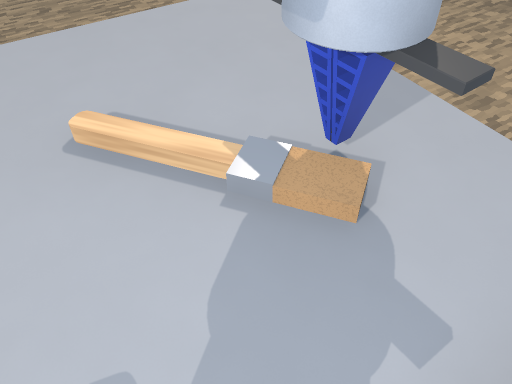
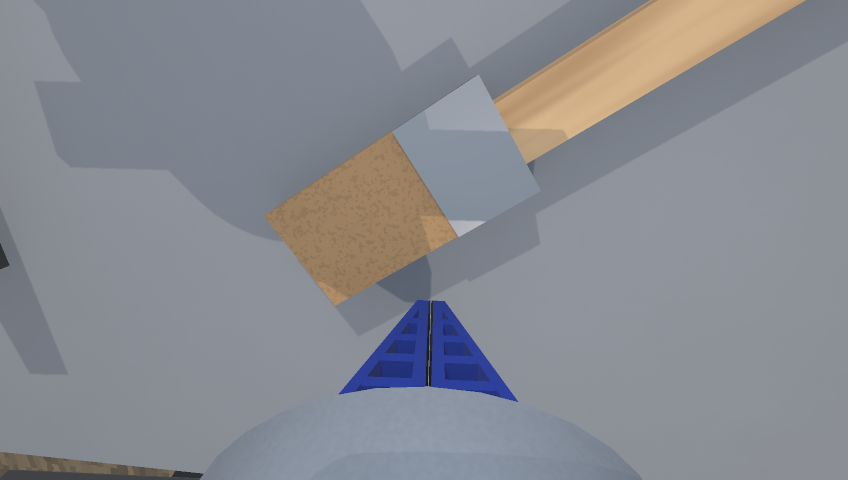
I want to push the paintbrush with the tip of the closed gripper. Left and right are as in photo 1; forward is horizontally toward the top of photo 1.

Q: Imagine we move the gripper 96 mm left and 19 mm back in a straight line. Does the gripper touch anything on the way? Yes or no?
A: Yes
